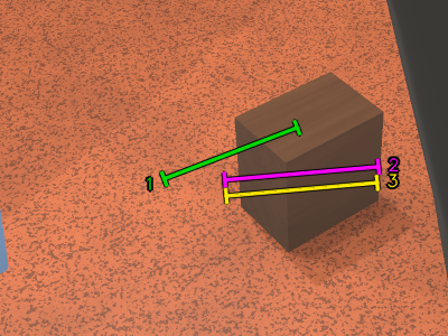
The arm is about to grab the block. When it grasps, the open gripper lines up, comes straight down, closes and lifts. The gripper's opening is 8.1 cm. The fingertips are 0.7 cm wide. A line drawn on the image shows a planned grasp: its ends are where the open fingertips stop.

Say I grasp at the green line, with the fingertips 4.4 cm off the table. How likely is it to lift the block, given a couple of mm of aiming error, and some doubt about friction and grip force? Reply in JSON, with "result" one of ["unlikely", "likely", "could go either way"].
{"result": "unlikely"}
